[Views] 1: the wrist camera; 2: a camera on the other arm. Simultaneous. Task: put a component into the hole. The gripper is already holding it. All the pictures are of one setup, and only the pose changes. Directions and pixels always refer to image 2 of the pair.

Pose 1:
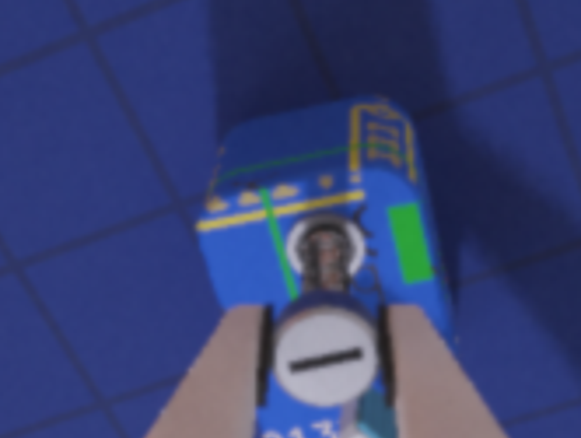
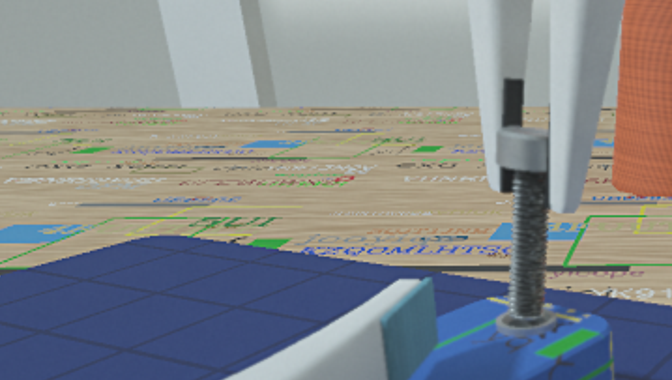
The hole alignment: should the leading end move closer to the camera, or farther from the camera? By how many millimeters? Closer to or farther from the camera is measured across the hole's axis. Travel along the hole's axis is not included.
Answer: 0.1 mm farther
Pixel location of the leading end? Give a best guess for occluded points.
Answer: (525, 314)
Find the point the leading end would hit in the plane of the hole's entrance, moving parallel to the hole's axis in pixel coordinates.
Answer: (526, 318)

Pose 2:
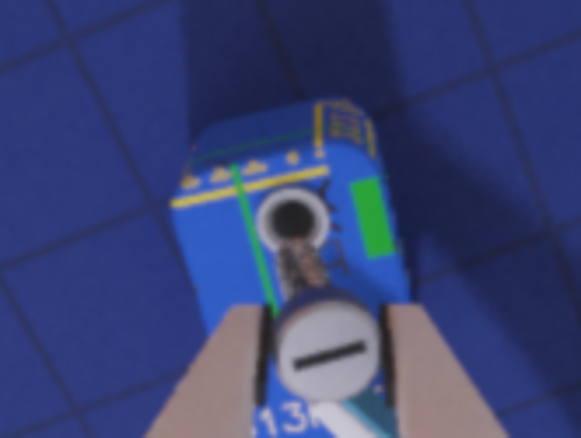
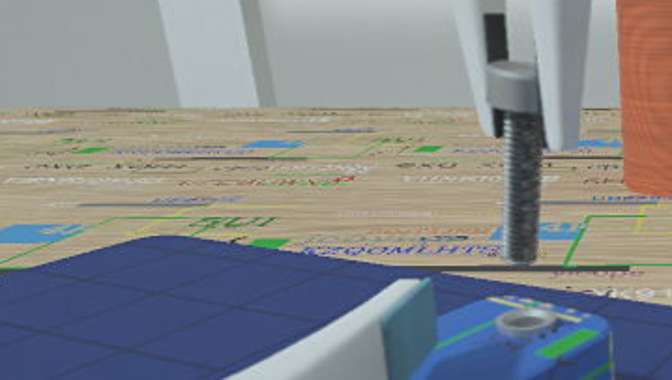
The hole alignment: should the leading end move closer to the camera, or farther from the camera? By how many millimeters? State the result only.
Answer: 1.5 mm farther
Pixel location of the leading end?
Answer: (519, 258)
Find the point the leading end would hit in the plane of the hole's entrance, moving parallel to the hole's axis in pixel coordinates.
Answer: (524, 321)

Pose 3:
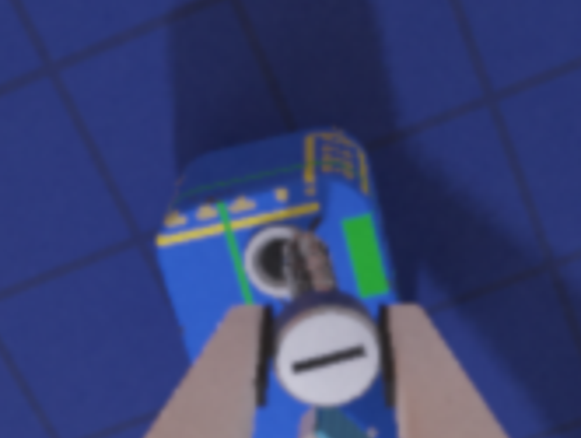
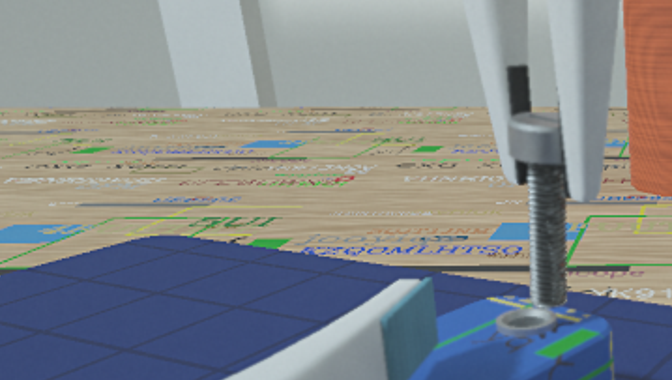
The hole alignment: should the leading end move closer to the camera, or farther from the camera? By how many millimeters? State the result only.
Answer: 1.8 mm farther
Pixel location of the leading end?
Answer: (548, 301)
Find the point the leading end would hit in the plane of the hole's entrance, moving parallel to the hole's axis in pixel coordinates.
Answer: (550, 319)
